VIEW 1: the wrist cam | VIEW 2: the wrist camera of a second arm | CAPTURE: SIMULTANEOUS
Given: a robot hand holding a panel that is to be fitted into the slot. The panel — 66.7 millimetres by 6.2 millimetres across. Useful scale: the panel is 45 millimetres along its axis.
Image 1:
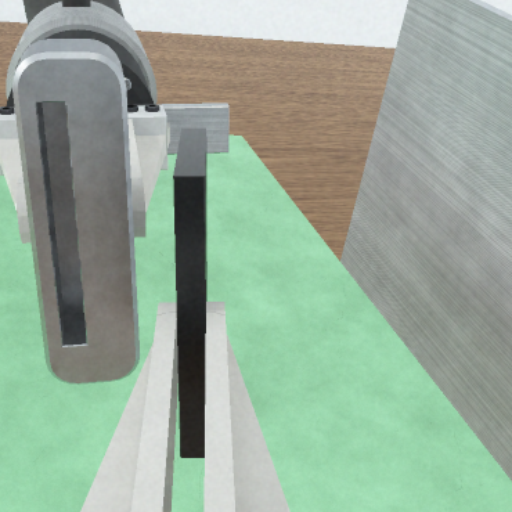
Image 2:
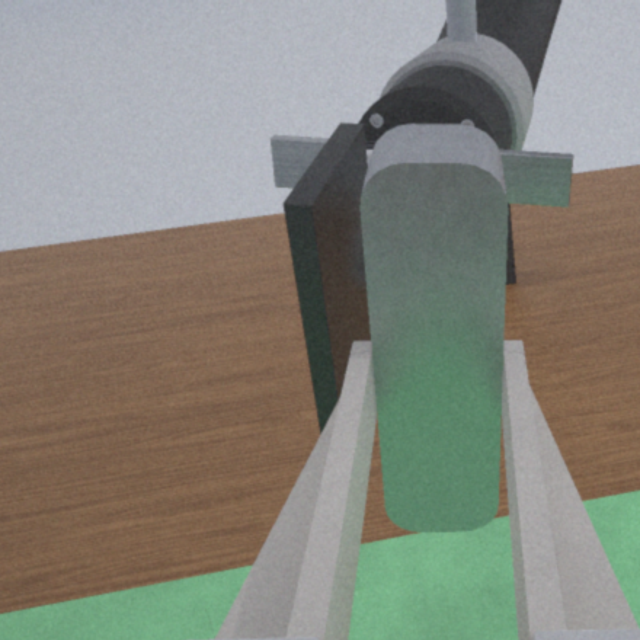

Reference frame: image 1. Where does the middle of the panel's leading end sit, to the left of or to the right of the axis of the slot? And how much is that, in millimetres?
33.2 mm right
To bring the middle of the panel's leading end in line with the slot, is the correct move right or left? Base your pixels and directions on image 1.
left
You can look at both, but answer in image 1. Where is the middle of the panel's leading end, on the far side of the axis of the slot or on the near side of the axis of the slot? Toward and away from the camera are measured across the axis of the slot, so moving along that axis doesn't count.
far side
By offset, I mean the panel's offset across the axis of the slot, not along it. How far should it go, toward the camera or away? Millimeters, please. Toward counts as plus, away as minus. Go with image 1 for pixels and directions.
+9.0 mm
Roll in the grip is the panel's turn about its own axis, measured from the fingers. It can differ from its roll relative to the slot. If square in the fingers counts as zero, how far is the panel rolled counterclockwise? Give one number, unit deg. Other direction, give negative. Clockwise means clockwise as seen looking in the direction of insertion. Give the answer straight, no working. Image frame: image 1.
0
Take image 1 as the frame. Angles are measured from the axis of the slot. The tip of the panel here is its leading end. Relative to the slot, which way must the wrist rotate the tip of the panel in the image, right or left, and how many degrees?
Left, 8 degrees
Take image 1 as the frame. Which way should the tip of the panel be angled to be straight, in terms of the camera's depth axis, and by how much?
Toward the camera, 4°
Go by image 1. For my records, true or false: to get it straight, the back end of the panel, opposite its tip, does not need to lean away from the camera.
False
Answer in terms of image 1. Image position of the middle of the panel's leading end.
(195, 253)
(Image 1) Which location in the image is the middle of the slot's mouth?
(63, 233)
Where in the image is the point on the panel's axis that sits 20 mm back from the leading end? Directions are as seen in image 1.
(194, 282)
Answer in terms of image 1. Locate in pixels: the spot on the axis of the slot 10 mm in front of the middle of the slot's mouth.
(62, 249)
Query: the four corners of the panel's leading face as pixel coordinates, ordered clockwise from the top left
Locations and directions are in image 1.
(181, 127), (206, 128), (207, 362), (186, 362)
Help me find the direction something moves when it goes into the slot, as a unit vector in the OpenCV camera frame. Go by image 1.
[-0.20, -0.46, 0.86]
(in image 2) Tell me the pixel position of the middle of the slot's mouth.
(461, 316)
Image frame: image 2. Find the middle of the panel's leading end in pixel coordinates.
(316, 333)
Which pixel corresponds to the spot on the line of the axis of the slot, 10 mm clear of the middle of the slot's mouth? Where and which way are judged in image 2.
(460, 293)
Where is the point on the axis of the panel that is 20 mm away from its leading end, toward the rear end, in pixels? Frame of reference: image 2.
(339, 287)
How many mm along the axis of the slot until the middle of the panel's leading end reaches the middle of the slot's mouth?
2.6 mm
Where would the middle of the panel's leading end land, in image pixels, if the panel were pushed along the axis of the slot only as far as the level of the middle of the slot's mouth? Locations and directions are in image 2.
(314, 340)
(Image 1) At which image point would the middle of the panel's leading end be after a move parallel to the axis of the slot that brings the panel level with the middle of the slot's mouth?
(194, 249)
